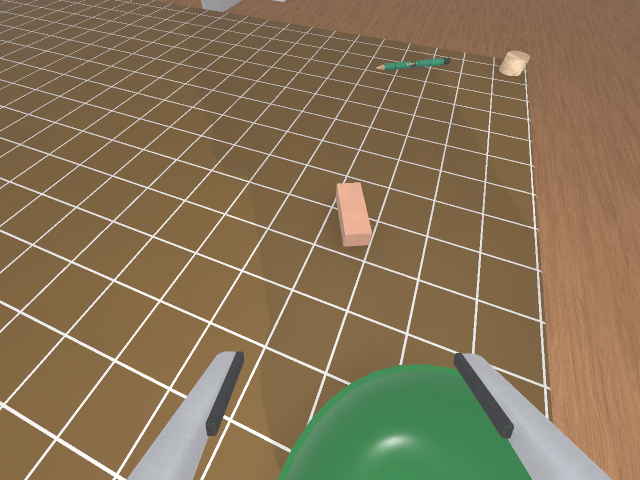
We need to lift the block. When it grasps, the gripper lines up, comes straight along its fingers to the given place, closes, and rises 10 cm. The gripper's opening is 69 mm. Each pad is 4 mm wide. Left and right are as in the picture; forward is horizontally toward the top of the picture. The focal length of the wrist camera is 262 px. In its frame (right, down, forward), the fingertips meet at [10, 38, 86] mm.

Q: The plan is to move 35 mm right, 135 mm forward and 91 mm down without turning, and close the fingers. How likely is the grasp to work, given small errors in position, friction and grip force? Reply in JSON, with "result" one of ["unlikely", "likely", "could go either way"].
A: {"result": "likely"}

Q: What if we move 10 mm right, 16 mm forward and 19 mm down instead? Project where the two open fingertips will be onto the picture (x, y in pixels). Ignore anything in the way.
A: [285, 322] and [447, 323]
